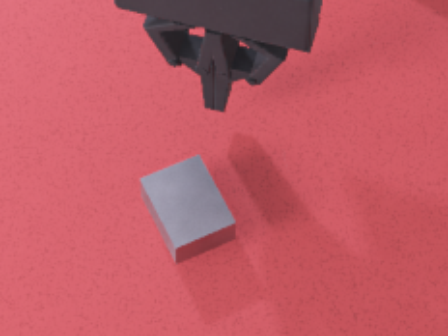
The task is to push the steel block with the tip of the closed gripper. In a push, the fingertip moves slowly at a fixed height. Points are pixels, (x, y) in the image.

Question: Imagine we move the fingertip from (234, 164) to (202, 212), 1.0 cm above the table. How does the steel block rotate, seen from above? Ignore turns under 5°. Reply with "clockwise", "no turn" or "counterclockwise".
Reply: clockwise
